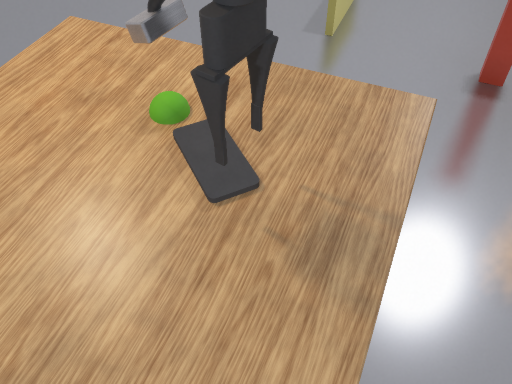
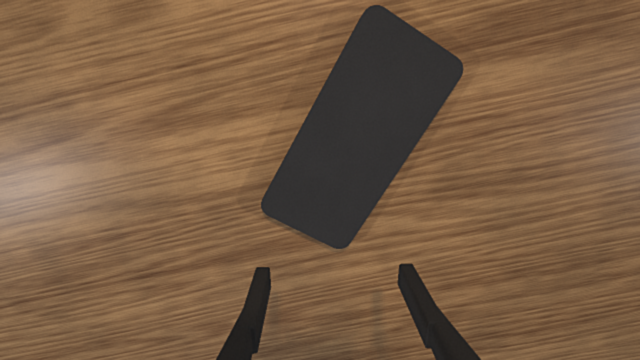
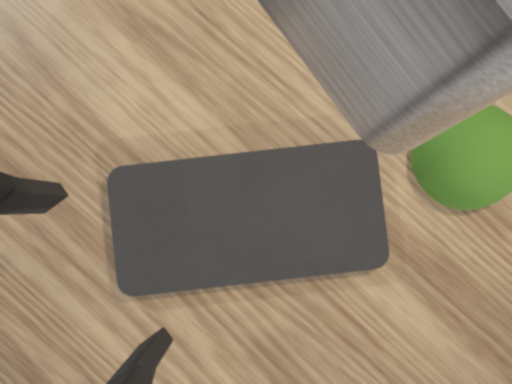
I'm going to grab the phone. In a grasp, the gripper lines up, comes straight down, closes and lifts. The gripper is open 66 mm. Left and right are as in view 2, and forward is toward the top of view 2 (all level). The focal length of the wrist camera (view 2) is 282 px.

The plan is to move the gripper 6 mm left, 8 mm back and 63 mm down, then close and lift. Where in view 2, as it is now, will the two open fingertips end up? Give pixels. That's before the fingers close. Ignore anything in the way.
(274, 232) and (364, 230)

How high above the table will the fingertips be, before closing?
7 mm

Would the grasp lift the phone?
No.
